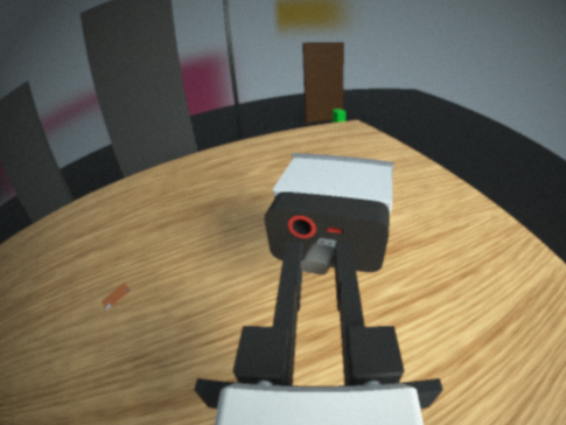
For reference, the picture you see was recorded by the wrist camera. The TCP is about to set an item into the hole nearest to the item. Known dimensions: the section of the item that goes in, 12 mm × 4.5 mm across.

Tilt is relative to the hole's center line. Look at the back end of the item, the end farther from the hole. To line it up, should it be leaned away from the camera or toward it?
Away
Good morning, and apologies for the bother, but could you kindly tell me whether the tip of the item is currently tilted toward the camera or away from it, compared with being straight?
Away
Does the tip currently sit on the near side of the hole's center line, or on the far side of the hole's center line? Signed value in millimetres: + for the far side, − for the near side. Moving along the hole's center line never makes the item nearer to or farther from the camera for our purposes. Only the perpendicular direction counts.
-0.6
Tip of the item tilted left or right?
Right
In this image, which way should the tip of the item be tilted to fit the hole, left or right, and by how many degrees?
Left, 7 degrees
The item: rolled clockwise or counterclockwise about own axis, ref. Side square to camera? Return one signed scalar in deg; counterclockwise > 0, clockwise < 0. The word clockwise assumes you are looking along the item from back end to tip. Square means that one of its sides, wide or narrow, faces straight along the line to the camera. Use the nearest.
23
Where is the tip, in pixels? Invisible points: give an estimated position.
[328, 242]
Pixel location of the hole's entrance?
[334, 231]
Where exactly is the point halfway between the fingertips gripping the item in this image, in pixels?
[318, 254]
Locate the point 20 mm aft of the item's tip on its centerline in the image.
[320, 256]
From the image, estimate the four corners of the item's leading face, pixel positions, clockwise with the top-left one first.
[319, 237], [337, 240], [336, 246], [319, 243]
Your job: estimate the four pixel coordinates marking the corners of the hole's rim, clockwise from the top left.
[325, 227], [343, 229], [342, 234], [325, 232]
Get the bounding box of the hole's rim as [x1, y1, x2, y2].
[325, 227, 343, 234]
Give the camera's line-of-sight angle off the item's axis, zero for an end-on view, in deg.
29
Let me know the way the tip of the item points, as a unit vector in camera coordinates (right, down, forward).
[0.27, -0.48, 0.83]
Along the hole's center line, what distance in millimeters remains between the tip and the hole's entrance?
13.3 mm
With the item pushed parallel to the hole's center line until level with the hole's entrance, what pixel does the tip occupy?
[331, 229]
